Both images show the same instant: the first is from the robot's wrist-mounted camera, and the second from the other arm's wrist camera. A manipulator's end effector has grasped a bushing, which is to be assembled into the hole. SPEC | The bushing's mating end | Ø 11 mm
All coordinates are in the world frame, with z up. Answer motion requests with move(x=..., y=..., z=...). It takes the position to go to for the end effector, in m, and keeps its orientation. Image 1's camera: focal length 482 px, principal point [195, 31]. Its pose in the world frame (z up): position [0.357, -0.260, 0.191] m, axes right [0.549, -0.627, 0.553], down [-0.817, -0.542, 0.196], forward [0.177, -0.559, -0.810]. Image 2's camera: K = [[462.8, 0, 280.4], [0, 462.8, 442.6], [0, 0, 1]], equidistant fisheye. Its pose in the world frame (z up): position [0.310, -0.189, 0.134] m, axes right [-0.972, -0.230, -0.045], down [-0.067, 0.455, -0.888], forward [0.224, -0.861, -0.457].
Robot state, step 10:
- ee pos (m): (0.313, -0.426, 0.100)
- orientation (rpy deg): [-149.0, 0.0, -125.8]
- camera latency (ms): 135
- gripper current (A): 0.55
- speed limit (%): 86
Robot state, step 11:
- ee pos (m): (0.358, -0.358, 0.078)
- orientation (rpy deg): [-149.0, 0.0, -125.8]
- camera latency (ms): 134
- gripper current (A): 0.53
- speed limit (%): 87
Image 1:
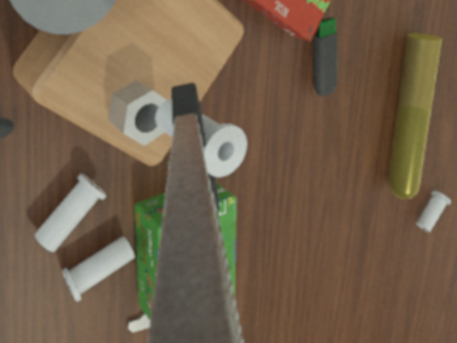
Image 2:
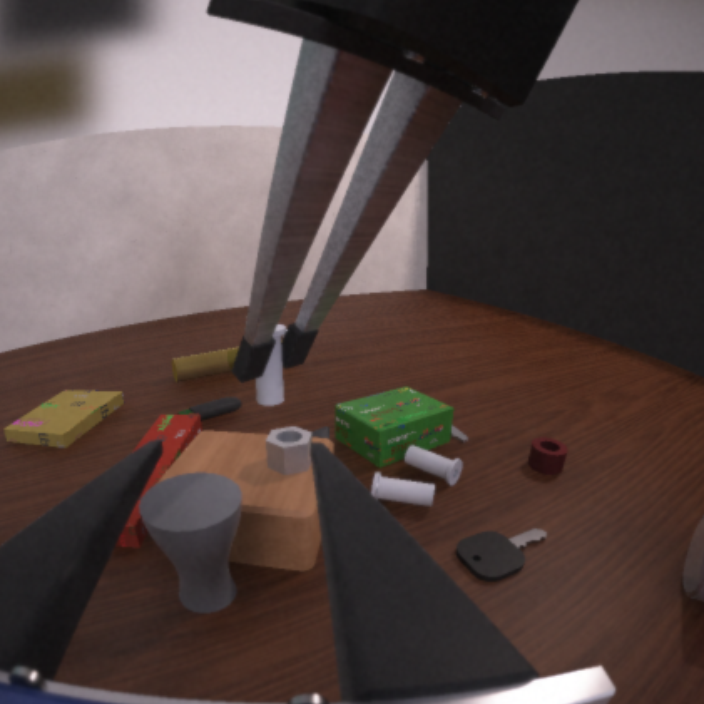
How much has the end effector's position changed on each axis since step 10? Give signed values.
(0.045, 0.068, -0.022)

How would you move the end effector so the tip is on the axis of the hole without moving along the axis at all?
move(x=0.353, y=-0.366, z=0.078)
